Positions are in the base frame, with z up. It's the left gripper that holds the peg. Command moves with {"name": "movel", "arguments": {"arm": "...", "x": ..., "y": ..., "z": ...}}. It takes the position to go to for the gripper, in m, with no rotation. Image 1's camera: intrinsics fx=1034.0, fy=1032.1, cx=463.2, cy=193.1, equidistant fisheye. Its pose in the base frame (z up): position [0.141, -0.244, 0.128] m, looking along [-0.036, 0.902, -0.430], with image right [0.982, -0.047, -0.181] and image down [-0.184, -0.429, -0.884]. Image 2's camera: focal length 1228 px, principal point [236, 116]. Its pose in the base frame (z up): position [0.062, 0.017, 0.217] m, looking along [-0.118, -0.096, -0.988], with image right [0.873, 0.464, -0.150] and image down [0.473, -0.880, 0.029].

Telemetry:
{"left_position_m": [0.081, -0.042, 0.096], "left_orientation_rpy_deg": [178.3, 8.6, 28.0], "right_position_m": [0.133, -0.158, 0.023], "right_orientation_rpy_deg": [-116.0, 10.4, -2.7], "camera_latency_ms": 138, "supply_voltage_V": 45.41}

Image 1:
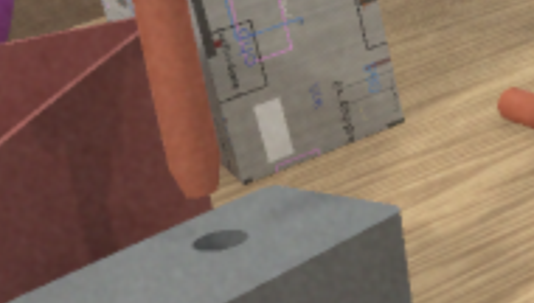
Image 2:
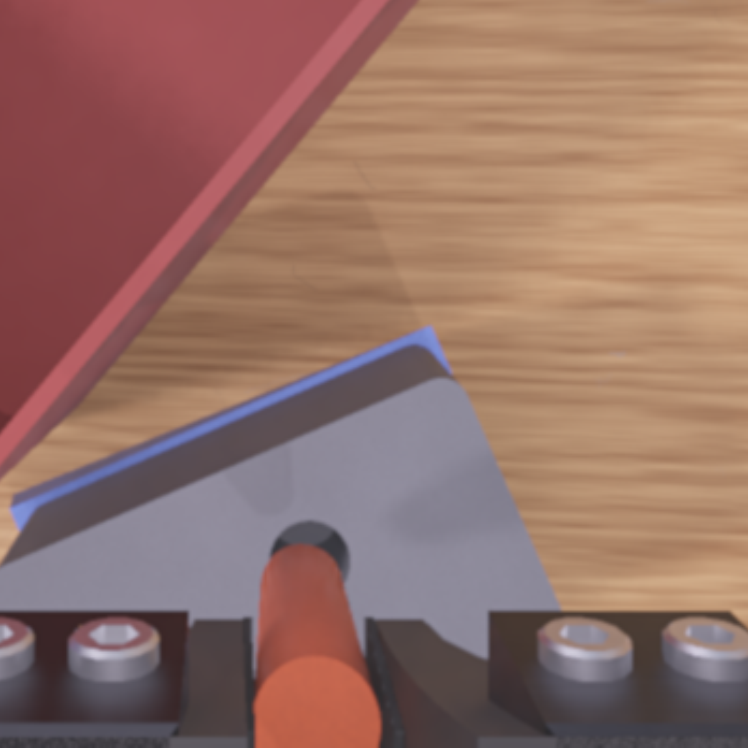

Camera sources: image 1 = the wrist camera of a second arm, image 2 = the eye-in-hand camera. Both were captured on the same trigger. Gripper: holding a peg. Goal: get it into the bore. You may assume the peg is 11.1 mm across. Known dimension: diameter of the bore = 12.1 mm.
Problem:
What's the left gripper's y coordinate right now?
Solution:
-0.042 m

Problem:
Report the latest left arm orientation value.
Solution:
[178.3, 8.6, 28.0]

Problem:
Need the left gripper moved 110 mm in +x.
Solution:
{"name": "movel", "arguments": {"arm": "left", "x": 0.191, "y": -0.042, "z": 0.096}}
